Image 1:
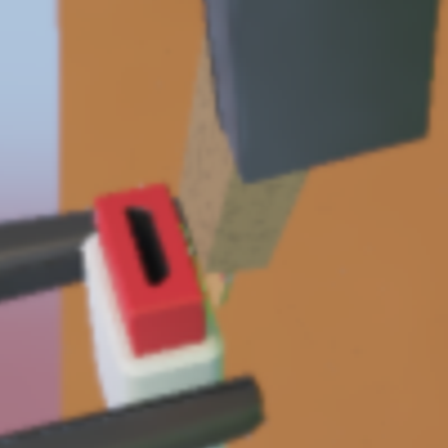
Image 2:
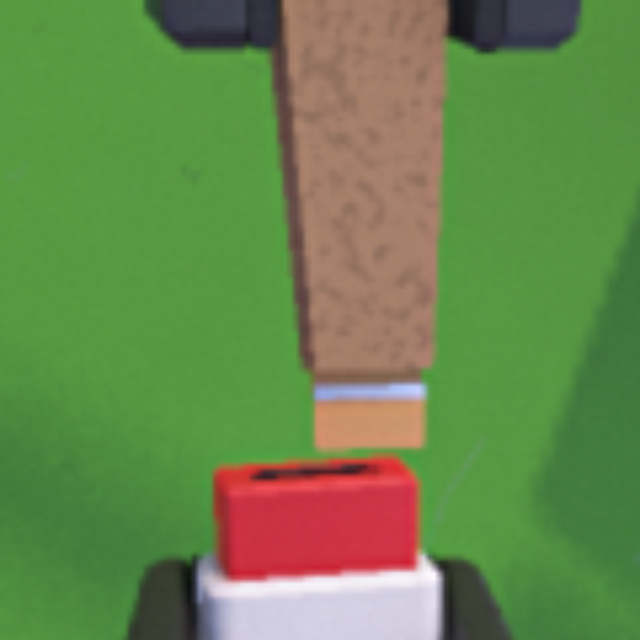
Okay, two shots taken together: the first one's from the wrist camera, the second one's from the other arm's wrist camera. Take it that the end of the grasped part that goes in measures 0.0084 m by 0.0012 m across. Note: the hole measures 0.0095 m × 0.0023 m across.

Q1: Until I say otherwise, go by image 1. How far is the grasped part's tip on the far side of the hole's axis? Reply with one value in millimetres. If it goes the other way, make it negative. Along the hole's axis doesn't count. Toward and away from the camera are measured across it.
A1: -4
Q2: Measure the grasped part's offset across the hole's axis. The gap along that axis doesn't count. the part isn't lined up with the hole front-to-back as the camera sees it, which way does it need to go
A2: back, away from the camera
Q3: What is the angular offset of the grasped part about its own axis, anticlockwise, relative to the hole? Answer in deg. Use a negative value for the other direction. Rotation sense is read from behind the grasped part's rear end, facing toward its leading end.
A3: 0
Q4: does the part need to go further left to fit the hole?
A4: yes
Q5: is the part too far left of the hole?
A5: no
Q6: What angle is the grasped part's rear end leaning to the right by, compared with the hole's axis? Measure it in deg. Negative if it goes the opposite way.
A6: 12
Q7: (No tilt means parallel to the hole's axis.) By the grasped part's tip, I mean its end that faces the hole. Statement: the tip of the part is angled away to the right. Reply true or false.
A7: false
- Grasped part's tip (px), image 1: (210, 273)
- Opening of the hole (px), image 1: (148, 244)
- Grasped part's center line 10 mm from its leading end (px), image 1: (230, 201)
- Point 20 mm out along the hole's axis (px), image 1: (136, 93)
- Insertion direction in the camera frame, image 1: [-0.02, 0.59, 0.81]
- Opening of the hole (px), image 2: (315, 471)
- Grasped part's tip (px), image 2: (368, 448)
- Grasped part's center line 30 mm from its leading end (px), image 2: (356, 53)
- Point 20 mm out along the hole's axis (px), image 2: (309, 199)
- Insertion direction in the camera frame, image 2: [0.03, 0.95, 0.31]
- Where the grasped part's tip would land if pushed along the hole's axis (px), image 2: (368, 452)
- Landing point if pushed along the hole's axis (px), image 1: (210, 275)
